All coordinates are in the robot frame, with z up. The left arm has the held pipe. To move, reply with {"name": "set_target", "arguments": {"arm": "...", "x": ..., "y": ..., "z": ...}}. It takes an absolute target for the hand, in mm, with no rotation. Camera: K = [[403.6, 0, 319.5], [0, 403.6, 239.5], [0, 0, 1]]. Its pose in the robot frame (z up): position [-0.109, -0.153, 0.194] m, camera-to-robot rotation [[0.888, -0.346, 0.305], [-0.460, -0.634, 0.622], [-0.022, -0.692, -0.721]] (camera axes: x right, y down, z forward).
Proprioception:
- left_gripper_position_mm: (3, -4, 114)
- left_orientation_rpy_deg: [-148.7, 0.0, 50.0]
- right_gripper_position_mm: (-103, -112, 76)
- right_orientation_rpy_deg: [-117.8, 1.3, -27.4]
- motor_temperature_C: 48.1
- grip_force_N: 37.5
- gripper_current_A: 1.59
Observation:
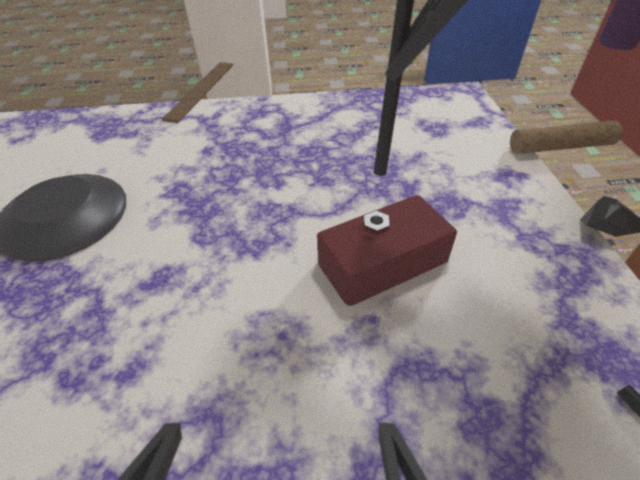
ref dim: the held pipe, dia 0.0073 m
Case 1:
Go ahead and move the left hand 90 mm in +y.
{"name": "set_target", "arguments": {"arm": "left", "x": 3, "y": 86, "z": 114}}

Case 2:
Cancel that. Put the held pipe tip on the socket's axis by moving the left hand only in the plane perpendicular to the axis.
{"name": "set_target", "arguments": {"arm": "left", "x": 3, "y": -6, "z": 114}}

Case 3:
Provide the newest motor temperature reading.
48.1 C
